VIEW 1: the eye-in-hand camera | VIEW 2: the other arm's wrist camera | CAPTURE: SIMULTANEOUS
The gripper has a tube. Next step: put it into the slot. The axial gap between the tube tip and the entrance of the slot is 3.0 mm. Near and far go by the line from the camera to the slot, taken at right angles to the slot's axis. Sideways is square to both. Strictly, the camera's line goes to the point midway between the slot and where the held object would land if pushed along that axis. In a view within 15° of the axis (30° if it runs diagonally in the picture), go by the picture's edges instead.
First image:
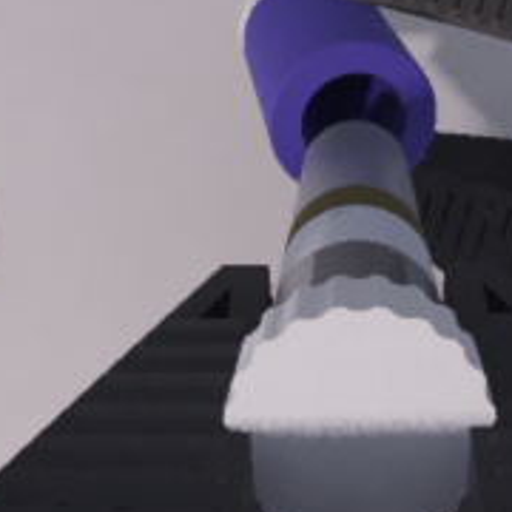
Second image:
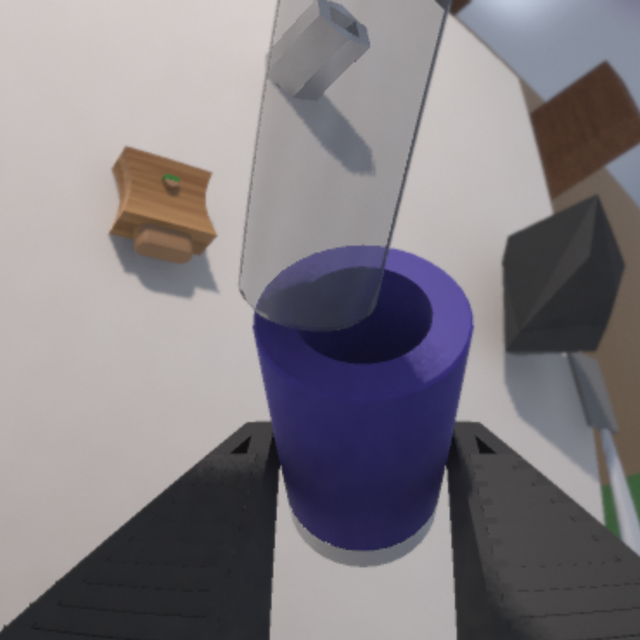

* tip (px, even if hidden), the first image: [355, 170]
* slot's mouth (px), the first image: [354, 122]
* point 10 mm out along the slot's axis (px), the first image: [369, 151]
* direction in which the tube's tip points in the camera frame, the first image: [-0.02, -0.30, 0.95]
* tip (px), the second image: [306, 296]
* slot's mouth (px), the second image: [363, 311]
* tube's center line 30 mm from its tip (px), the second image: [359, 21]
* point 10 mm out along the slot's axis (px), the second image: [363, 242]
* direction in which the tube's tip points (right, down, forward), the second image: [-0.20, 0.75, 0.63]
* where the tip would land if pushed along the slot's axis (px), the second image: [308, 316]
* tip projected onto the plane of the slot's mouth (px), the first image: [350, 161]
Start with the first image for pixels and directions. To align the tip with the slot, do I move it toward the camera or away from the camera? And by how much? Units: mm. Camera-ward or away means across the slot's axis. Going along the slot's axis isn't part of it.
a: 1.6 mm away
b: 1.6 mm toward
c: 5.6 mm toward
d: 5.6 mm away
c
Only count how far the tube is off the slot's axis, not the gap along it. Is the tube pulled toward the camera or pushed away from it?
pushed
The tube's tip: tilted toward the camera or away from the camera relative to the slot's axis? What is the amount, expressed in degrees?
away, 17 degrees
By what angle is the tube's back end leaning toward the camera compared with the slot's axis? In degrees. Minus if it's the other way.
17
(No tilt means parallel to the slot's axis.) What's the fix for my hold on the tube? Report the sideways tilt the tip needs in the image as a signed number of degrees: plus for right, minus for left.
-5°
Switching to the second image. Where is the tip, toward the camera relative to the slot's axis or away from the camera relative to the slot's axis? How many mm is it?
toward, 0.4 mm
